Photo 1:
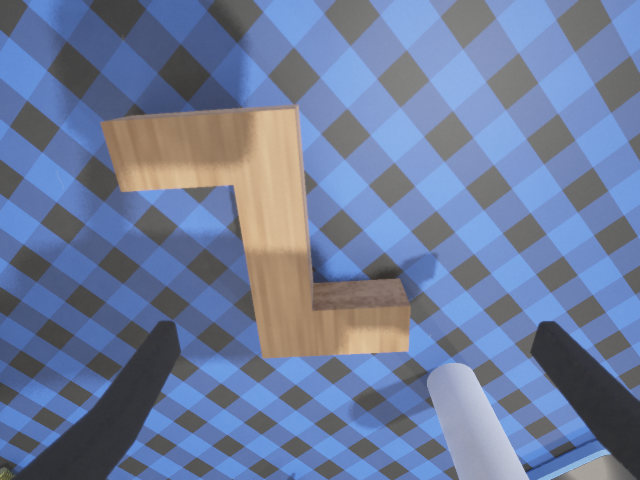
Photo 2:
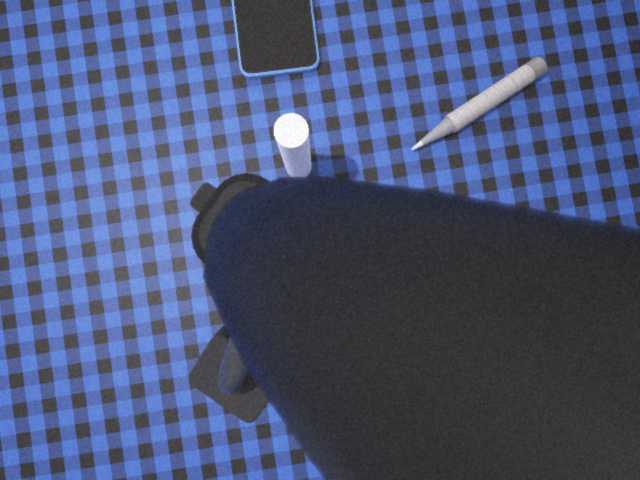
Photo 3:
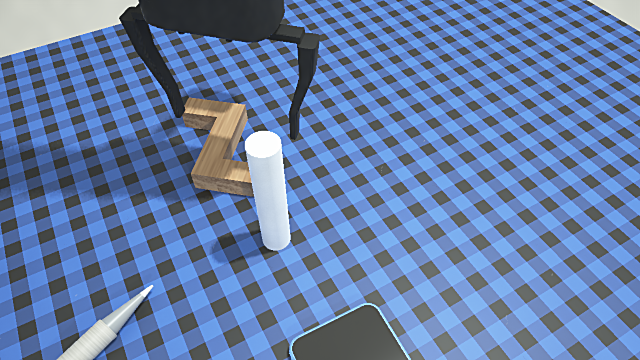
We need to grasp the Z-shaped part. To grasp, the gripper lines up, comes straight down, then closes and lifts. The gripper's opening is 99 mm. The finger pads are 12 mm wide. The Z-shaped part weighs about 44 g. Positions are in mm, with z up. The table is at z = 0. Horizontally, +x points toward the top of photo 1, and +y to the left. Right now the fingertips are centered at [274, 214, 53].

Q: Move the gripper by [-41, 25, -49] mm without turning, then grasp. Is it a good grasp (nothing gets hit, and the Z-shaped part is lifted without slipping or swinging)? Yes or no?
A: No

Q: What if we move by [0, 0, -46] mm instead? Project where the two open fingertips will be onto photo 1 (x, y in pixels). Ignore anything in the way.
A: [219, 261] and [471, 261]

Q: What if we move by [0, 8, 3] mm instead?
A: [144, 346] and [511, 346]
